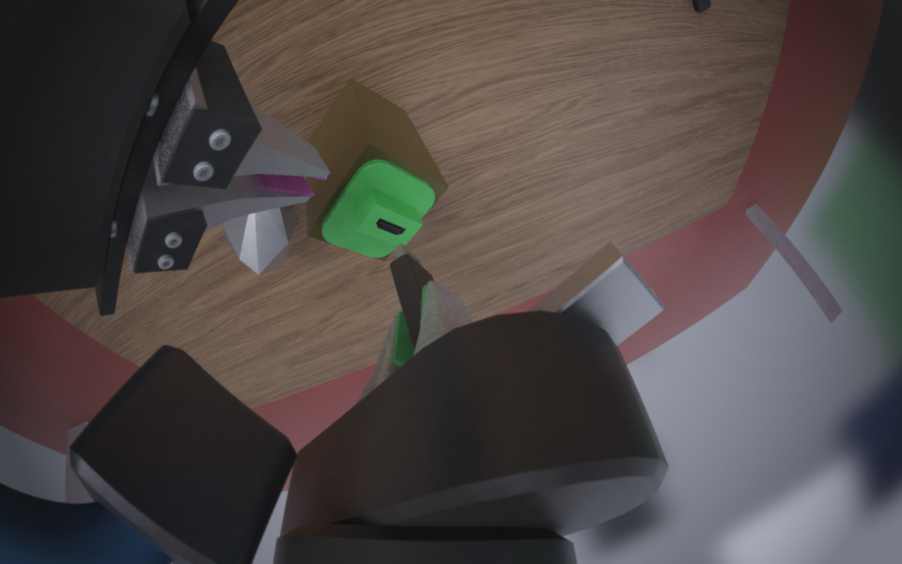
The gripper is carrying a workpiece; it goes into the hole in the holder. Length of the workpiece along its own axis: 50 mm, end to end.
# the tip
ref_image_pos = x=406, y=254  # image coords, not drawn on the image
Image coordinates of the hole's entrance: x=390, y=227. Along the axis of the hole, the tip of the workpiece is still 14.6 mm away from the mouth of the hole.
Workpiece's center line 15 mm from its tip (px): x=415, y=281
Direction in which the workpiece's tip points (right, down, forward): [-0.32, -0.74, 0.59]
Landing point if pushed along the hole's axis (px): x=398, y=230
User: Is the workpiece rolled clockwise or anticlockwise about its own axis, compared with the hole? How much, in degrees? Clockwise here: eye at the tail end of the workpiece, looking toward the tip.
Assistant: 19° clockwise
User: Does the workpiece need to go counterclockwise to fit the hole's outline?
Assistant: Yes
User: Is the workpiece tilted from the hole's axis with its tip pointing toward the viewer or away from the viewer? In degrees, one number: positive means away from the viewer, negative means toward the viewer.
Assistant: 0
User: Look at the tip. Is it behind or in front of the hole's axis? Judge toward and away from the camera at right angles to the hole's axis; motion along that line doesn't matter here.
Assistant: Behind
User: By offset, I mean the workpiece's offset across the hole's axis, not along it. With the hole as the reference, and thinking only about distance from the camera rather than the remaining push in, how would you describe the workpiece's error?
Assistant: Further from the camera than the target
